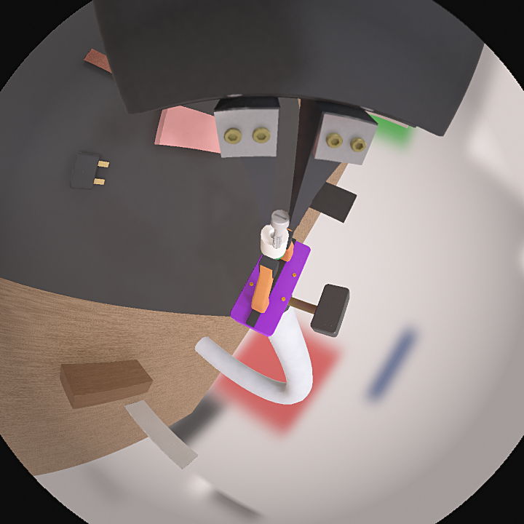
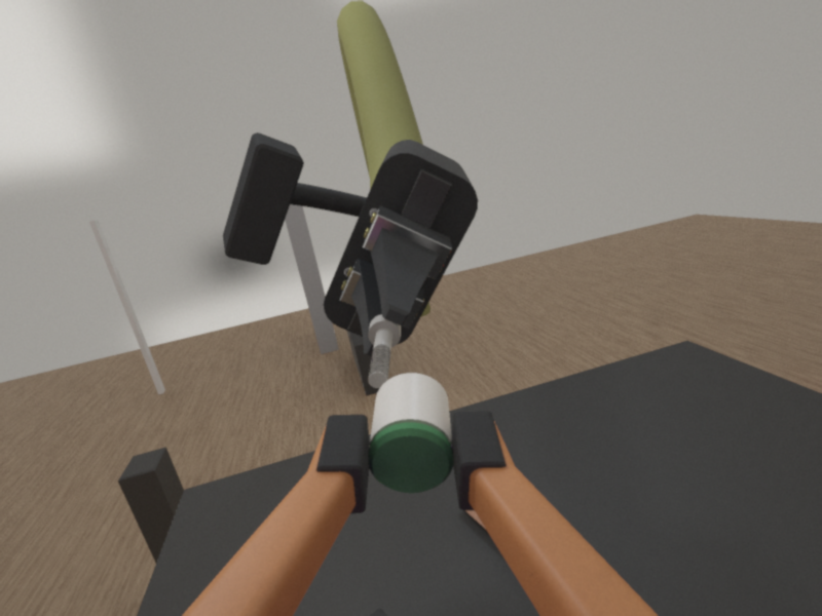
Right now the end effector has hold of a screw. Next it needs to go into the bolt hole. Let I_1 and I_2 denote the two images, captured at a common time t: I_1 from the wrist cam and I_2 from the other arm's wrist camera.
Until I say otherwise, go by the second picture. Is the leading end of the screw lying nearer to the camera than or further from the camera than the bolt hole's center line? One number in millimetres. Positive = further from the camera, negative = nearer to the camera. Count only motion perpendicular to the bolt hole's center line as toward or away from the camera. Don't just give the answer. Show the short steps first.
The second picture: tip at (377, 380), bolt hole at (412, 402)
The first picture: tip at (276, 245), bolt hole at (274, 234)
Let g be the gap along the axis, d the offset away from the second picture's camera, and s the offset to the right in the second picture
s ≈ -10.6 mm
In the second picture it looks 6.1 mm out along the axis: 0.61 g - 0.79 d - 0.05 s = 6.1
In the first picture it looks 2.3 mm across the axis (right is positive): -0.97 d + 0.24 s = 2.3
Solving: g = 2.7 mm, d = -5.0 mm
Final answer: -5.0
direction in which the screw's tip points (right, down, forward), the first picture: [0.00, 0.42, 0.91]
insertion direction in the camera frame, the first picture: [0.00, 0.42, 0.91]
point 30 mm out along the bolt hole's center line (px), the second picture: (413, 350)
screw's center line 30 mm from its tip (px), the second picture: (384, 332)
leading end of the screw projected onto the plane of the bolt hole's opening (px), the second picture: (377, 385)
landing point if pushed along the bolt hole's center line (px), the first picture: (276, 247)
